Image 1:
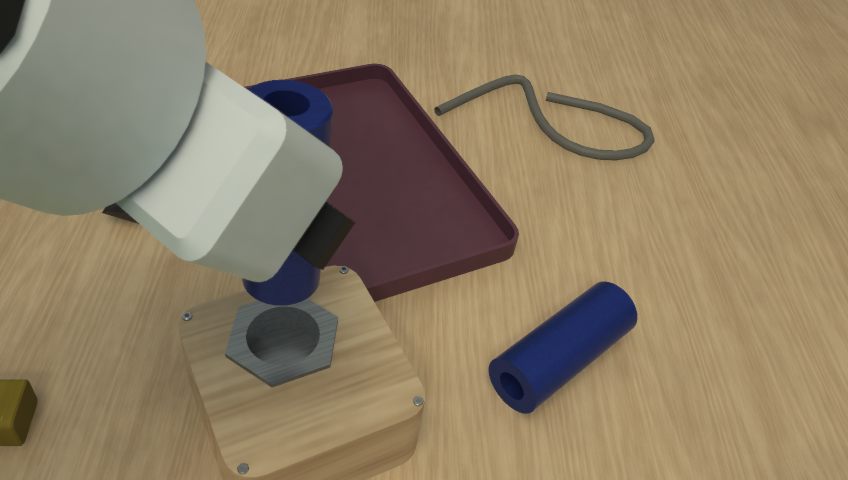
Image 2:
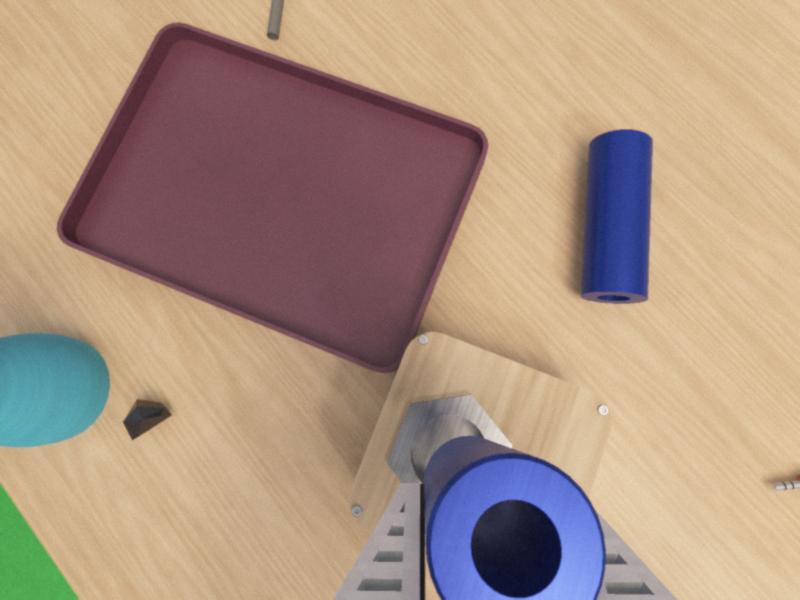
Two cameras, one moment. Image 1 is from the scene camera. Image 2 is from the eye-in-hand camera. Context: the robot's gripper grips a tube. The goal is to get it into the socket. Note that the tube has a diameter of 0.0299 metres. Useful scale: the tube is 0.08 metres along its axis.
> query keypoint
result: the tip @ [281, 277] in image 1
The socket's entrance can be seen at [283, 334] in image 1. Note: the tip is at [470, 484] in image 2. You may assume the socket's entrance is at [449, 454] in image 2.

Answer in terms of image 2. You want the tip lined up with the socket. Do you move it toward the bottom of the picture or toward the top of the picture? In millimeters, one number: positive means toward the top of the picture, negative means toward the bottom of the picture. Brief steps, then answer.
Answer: Tip at [470, 484], socket at [449, 454]
Gap along the axis ≈ 43.4 mm
Pushed straight in, it lands at [460, 462]
Its miss has a component of 7.7 px toward the bottom of the picture
Scale that way ≈ 2.56 px/mm
Offset = 7.7 / 2.56 = 3.0 mm
So: 3.0
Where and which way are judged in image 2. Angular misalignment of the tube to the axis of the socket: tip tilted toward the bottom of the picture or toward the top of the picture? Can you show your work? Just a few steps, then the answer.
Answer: Tip at [470, 484]
50 mm back along its center line: [491, 513]
If it were straight, that would be at [491, 529]
The difference has a component of 16.1 px toward the top of the picture
At about 4.79 px/mm, that's 16.1 / 4.79 = 3.4 mm
Its tail end leans asin(3.4 / 50) = 4° that way, so its tip points toward the bottom of the picture
So: down
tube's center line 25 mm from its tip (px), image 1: [282, 229]
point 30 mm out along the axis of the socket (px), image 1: [281, 289]
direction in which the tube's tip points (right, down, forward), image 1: [-0.15, 0.73, 0.67]
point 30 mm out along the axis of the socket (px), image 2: [454, 467]
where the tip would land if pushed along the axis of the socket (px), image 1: [284, 344]
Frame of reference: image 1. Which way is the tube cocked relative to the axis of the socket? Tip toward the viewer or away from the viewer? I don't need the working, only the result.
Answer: toward
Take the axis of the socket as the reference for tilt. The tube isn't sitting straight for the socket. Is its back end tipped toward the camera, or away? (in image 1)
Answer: Away
